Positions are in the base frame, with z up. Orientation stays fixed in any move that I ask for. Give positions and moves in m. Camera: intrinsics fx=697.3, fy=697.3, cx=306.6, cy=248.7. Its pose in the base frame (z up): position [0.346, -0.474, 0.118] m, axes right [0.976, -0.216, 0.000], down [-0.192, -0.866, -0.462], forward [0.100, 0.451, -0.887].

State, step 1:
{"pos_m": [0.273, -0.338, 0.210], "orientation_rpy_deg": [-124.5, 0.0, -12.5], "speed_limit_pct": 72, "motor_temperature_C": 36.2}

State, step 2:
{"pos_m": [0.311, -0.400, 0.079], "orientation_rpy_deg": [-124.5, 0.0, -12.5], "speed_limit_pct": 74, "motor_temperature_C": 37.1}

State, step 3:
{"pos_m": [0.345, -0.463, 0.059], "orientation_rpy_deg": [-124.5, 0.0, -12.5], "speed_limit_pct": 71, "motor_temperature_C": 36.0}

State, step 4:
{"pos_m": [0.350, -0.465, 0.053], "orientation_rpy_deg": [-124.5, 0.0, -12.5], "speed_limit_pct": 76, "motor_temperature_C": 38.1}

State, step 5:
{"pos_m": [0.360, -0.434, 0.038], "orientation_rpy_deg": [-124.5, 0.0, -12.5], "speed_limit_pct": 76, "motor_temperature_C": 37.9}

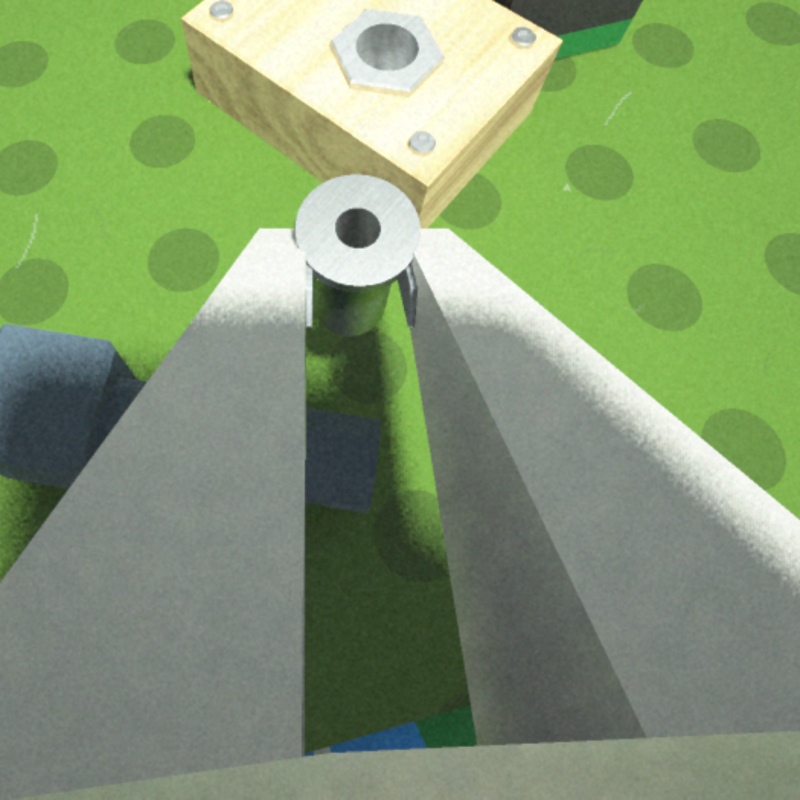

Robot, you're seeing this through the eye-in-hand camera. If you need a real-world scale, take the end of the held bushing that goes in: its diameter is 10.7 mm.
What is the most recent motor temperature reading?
37.9 C
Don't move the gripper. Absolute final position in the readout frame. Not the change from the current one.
[0.360, -0.434, 0.038]
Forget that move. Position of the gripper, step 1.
[0.273, -0.338, 0.210]
